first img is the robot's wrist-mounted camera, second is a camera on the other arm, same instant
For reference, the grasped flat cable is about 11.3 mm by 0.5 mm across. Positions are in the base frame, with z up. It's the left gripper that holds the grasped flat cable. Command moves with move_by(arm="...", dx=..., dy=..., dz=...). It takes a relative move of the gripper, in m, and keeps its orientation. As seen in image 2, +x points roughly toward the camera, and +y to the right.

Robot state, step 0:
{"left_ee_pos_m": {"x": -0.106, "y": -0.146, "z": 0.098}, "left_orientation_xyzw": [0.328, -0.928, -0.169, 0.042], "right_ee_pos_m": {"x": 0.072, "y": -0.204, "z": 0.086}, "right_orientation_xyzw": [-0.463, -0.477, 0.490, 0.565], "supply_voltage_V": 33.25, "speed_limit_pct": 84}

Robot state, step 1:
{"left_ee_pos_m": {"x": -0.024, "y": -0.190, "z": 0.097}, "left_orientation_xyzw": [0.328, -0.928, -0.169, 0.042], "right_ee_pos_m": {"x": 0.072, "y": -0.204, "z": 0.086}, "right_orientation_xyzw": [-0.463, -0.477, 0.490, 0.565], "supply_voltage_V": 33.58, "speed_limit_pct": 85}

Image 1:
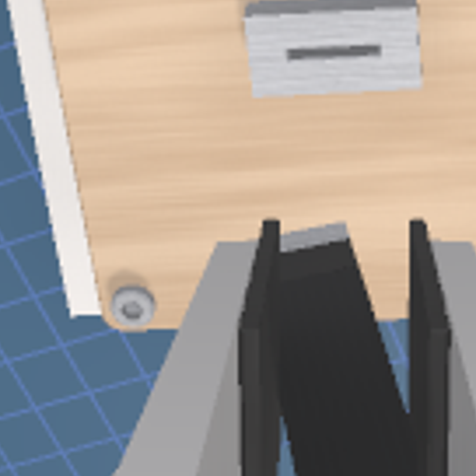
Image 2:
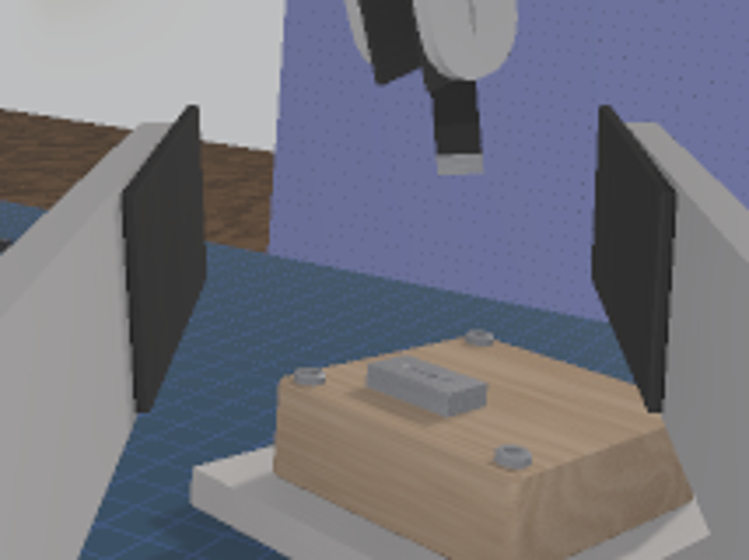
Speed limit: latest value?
85%
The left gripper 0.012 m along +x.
move_by(arm="left", dx=0.012, dy=0.000, dz=0.000)
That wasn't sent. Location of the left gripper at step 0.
{"x": -0.106, "y": -0.146, "z": 0.098}
